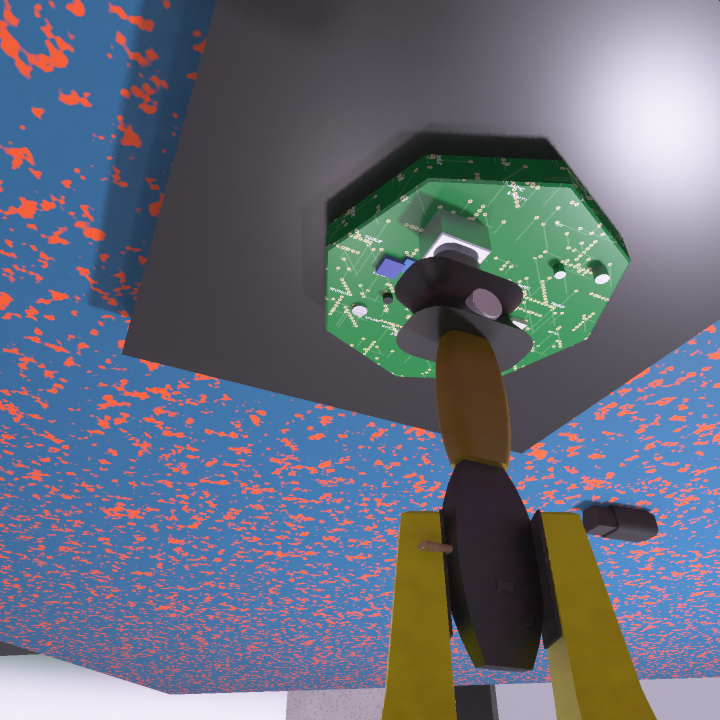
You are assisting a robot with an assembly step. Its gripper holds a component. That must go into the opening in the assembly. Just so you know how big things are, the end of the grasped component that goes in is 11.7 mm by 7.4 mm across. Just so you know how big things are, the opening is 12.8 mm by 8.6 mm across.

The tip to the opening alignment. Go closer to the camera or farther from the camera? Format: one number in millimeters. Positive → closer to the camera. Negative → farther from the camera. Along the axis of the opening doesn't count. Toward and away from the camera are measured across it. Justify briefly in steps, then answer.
Tip at (455, 264), opening at (455, 256)
Gap along the axis ≈ 25.3 mm
Pushed straight in, it lands at (446, 191)
Its miss has a component of 66.2 px closer to the camera
Scale that way ≈ 2.87 px/mm
Offset = 66.2 / 2.87 = 23.1 mm
Answer: -23.1

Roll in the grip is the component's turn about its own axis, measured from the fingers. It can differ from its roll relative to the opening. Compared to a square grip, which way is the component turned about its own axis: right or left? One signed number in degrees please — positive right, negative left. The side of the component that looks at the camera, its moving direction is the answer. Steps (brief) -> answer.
Across its tip, its midline runs from (434, 256) to (475, 271)
Square in the fingers, that would run from (430, 264) to (479, 264)
So it's rolled about 25° right
Answer: 25

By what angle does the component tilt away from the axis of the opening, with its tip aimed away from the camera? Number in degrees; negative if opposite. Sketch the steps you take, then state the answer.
Tip at (455, 264)
50 mm back along its center line: (480, 469)
If it were straight, that would be at (480, 469)
The difference has a component of 0.1 px farther from the camera
At about 2.52 px/mm, that's 0.1 / 2.52 = 0.0 mm
Its tail end leans asin(0.0 / 50) = 0° that way
Answer: 0

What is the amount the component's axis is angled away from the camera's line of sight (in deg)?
46°

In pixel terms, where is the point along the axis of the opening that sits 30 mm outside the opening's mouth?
(466, 342)

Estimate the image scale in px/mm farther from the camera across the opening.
2.6
